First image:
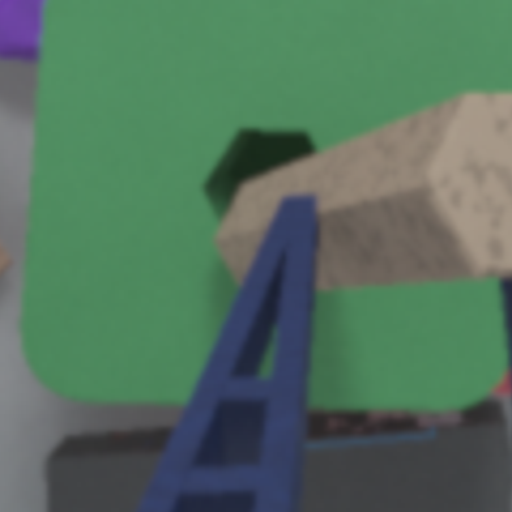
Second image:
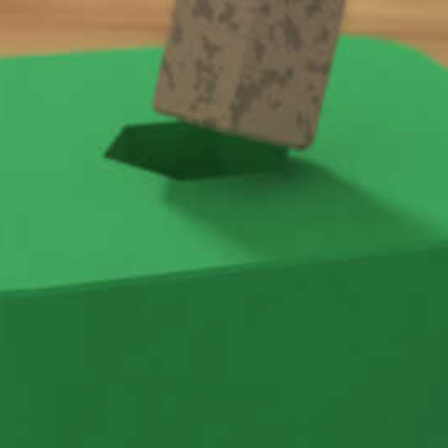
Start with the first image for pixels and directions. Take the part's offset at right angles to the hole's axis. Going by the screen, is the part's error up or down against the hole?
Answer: The error is down on the screen.
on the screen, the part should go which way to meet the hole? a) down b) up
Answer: b
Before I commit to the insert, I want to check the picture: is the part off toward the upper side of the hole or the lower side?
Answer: It's off toward the lower side in the picture.
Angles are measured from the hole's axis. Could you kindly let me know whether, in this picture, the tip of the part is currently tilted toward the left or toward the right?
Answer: The tip is tilted toward the left.
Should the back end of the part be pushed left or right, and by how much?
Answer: Left, 18.0°
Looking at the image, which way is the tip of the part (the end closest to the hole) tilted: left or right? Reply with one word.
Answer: left
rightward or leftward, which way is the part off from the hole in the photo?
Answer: rightward
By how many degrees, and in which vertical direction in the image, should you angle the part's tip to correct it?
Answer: 9.5° up
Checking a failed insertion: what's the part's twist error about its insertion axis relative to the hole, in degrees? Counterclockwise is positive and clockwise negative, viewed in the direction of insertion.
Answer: 3.7°
